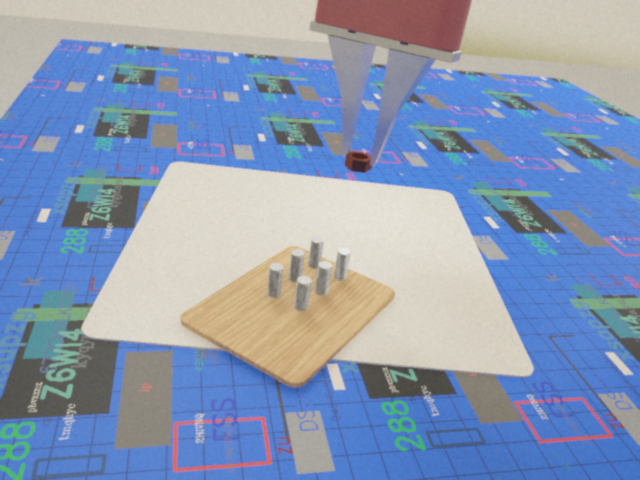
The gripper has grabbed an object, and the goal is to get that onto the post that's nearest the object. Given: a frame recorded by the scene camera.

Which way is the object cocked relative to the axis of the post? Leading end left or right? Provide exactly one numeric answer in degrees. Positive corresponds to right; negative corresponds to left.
0
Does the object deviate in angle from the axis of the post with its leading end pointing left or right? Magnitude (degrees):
0 deg
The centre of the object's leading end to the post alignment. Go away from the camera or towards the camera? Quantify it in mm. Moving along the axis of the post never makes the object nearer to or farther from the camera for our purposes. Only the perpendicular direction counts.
0 mm
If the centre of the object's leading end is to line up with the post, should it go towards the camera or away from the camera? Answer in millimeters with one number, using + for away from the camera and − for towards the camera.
0
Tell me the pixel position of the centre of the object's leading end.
[357, 167]
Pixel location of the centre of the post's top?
[344, 251]
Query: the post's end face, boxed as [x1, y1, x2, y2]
[337, 247, 350, 254]
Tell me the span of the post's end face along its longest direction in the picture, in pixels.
13
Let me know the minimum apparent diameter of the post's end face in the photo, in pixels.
7
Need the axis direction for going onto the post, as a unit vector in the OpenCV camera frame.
[-0.12, 0.86, 0.49]
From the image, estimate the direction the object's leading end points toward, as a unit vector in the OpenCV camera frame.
[-0.13, 0.86, 0.49]
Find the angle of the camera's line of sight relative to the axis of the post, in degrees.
60
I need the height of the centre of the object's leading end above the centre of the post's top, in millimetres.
66
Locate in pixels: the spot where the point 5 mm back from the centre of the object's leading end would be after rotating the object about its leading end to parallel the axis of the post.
[358, 160]
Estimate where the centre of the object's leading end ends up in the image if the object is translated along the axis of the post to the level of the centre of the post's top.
[343, 250]
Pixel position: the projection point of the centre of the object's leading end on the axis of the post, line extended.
[358, 167]
